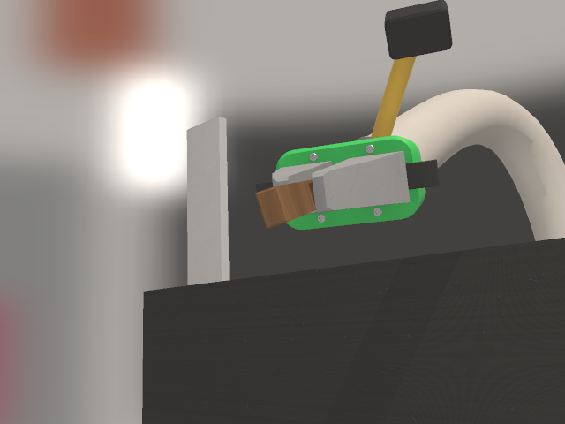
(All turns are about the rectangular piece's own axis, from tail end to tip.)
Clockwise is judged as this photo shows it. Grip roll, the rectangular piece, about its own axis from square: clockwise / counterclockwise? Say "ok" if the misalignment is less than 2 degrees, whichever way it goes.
Counterclockwise
